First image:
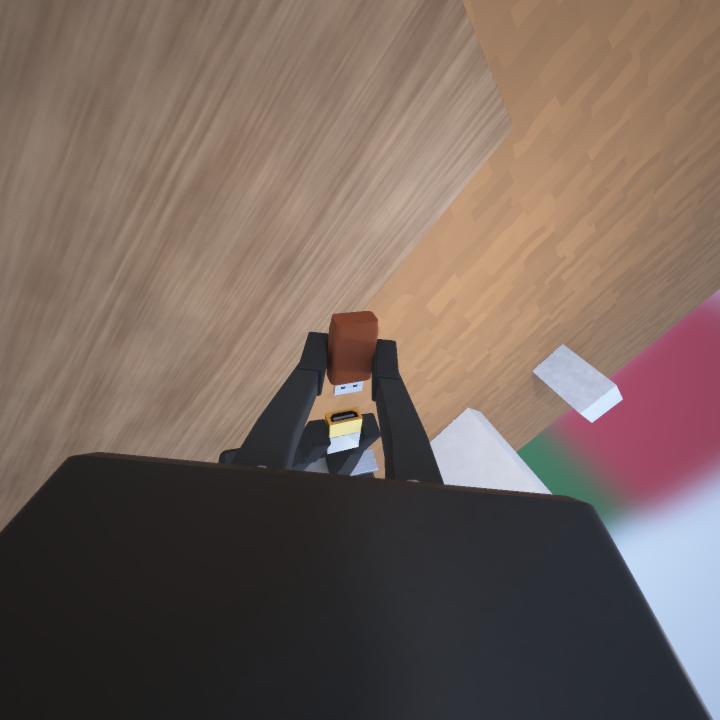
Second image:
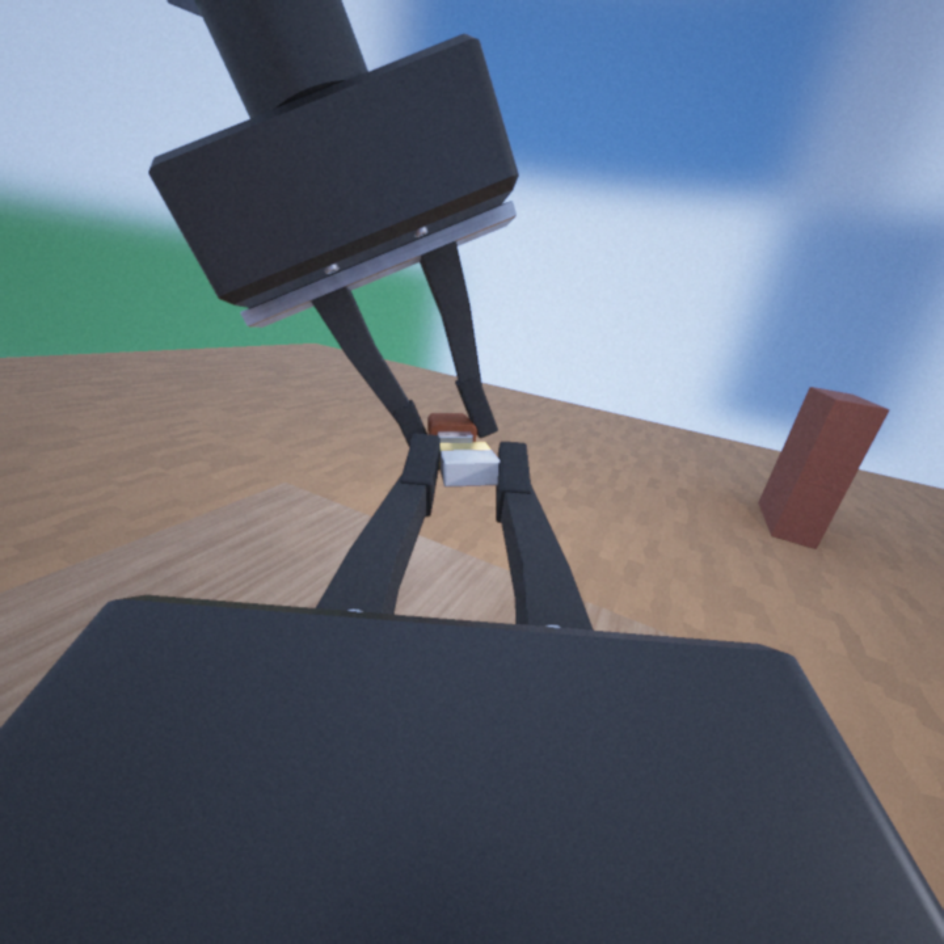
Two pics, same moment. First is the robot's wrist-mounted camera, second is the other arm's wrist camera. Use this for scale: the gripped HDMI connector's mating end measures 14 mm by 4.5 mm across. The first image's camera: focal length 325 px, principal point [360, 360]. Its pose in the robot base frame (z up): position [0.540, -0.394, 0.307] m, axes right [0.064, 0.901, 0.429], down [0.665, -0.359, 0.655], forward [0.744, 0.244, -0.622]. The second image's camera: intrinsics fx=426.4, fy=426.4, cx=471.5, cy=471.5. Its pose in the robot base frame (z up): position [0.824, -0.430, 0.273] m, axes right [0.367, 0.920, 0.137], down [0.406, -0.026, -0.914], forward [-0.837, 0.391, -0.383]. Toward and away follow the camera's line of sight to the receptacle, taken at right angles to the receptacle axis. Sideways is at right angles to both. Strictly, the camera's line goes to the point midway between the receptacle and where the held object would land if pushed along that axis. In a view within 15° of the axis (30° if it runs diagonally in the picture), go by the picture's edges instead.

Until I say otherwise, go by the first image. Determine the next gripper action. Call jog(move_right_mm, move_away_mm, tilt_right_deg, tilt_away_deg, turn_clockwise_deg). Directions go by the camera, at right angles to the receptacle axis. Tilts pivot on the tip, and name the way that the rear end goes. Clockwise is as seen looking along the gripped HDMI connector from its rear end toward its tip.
jog(-0.1, 0.2, 0, 0, 0)
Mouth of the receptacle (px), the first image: [343, 415]
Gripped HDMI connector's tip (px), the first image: [346, 390]
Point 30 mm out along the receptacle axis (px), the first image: [348, 371]
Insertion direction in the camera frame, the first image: [-0.10, 0.79, 0.60]
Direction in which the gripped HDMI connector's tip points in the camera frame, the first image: [-0.11, 0.79, 0.60]
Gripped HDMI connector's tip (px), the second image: [456, 441]
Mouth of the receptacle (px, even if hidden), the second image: [462, 454]
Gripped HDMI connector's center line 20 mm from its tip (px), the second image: [451, 431]
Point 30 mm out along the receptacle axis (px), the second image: [453, 436]
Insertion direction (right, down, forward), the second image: [0.16, 0.31, -0.94]
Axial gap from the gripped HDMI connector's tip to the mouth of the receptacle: 18.4 mm
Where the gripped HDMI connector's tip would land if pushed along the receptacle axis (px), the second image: [462, 453]
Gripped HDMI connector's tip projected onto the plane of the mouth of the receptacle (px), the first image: [344, 416]
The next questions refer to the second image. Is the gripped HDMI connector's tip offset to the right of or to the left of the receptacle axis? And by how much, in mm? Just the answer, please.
0.1 mm right
